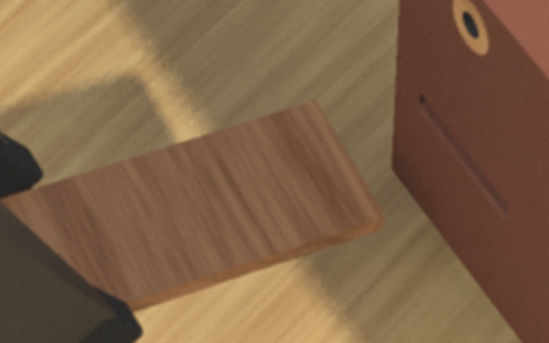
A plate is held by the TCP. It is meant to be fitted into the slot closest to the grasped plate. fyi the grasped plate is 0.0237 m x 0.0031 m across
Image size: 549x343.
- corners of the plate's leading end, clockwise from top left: (316, 99), (386, 215), (384, 228), (315, 112)
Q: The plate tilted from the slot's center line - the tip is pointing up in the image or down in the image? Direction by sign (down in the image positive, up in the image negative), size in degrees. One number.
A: 7
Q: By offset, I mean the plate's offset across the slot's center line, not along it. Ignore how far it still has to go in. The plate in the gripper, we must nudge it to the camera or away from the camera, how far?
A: To the camera, 4 mm.
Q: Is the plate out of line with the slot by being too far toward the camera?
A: No
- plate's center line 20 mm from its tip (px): (226, 203)
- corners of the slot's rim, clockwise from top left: (417, 91), (505, 203), (503, 217), (416, 105)
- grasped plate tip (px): (349, 163)
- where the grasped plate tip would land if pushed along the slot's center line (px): (434, 123)
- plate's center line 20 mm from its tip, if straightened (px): (231, 218)
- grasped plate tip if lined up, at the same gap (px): (374, 193)
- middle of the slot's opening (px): (459, 153)
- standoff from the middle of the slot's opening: 15 mm
